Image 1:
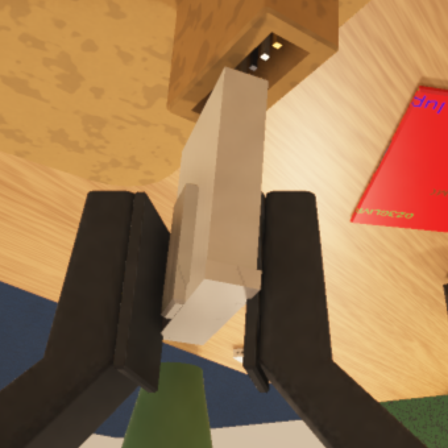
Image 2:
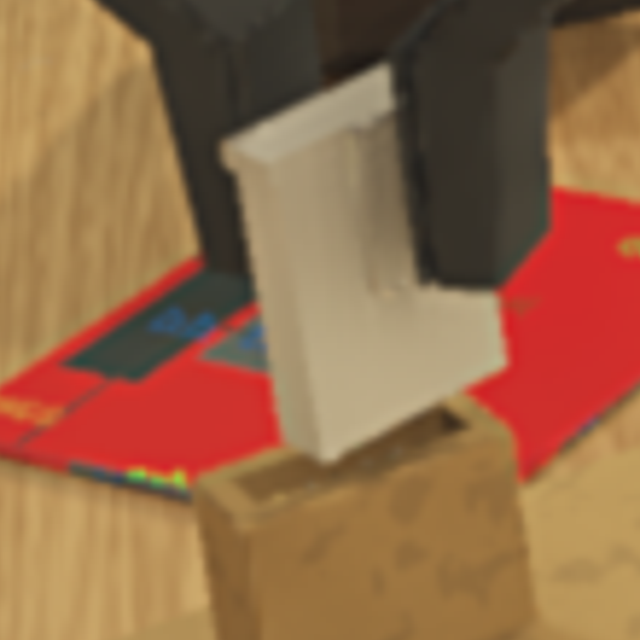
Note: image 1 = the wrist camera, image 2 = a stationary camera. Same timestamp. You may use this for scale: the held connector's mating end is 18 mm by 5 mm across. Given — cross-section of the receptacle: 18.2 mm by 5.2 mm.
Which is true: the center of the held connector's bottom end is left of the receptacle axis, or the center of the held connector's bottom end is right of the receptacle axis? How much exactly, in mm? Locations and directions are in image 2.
right, 3.9 mm
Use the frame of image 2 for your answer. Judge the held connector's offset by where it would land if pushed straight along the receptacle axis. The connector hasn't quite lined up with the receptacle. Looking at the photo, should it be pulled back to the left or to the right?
It should be pulled back to the left.
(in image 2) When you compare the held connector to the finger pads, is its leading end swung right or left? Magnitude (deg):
0°
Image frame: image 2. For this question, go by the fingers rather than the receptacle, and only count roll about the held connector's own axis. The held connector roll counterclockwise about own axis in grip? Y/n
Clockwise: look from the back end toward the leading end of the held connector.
no
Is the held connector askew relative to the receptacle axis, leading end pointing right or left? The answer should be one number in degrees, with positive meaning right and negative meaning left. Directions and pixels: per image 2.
0
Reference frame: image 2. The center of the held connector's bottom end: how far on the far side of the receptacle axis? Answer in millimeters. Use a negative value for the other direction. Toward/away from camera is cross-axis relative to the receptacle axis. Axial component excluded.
0.6
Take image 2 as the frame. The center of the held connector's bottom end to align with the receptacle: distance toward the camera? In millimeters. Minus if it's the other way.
0.6
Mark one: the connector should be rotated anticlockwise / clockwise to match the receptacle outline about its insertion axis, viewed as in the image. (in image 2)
clockwise
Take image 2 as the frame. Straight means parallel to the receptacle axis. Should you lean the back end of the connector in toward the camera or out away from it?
away
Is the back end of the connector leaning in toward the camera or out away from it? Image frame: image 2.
toward
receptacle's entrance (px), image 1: (247, 83)
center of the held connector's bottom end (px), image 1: (222, 116)
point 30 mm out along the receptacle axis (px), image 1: (233, 321)
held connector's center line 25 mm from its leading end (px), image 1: (204, 308)
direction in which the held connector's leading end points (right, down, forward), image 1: [0.00, -0.92, 0.39]
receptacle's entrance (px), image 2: (350, 452)
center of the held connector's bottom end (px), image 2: (395, 406)
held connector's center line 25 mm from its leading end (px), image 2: (349, 113)
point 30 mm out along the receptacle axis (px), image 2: (295, 96)
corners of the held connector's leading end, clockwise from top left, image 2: (283, 445), (464, 349), (506, 368), (324, 465)
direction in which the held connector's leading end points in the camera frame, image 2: [0.11, 0.91, 0.40]
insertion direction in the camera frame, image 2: [0.11, 0.92, 0.37]
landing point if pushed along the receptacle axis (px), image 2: (401, 441)
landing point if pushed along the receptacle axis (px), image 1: (223, 95)
